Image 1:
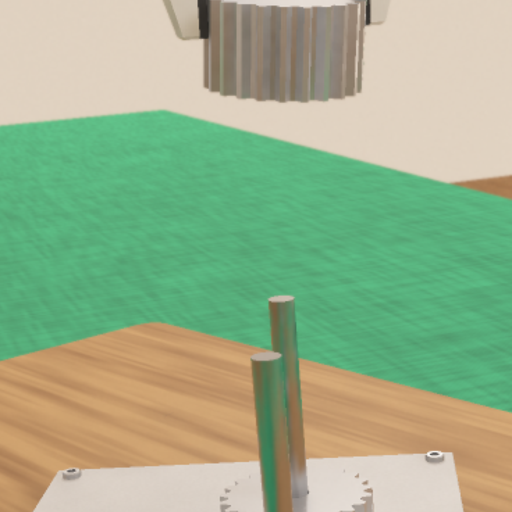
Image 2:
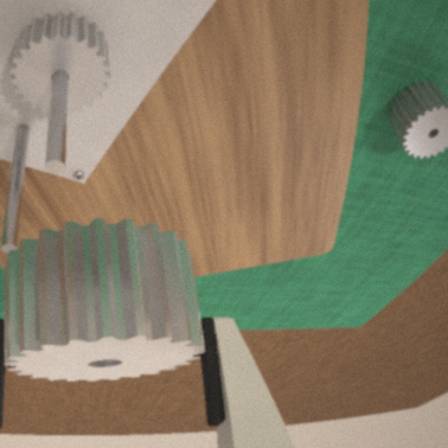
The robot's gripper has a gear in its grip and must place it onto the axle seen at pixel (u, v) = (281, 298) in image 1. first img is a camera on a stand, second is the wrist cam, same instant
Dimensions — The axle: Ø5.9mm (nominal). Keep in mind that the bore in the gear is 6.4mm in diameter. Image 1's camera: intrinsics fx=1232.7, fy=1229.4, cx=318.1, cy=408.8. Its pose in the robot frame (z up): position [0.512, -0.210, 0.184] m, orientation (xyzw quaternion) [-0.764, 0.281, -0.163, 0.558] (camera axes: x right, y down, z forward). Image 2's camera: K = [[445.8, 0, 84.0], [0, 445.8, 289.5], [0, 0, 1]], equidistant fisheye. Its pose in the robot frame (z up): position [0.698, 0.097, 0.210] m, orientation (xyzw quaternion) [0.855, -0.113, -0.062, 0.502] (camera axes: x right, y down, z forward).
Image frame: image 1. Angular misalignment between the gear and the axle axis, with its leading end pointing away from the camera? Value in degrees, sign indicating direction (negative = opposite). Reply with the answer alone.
+6
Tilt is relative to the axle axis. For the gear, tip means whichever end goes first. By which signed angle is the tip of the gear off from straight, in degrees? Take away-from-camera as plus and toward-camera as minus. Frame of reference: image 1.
+6°
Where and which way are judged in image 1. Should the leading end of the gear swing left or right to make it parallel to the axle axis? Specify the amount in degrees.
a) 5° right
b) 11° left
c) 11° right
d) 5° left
a
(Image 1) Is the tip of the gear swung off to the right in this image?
No.
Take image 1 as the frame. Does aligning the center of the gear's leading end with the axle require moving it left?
yes
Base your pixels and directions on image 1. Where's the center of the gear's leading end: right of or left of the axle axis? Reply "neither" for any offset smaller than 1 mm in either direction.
right
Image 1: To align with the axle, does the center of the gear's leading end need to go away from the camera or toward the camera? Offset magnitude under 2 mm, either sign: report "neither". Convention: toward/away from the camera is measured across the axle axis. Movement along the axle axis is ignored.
toward
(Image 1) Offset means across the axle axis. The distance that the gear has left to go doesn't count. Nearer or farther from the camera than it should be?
farther
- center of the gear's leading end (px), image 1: (283, 86)
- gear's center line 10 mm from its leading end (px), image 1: (283, 41)
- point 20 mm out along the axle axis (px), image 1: (274, 209)
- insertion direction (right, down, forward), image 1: [0.06, 0.94, 0.32]
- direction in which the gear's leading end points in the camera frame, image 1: [-0.03, 0.91, 0.42]
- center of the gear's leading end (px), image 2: (98, 265)
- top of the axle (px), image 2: (55, 167)
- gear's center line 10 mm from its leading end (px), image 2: (101, 313)
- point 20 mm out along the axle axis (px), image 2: (52, 221)
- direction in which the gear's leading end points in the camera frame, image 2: [-0.05, -0.93, 0.37]
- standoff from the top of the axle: 0.0445 m
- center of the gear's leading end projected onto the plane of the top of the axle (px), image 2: (93, 120)
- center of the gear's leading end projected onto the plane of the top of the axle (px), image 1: (296, 277)
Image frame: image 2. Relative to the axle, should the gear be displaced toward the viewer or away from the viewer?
Away from the viewer
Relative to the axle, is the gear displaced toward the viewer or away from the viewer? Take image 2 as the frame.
Toward the viewer
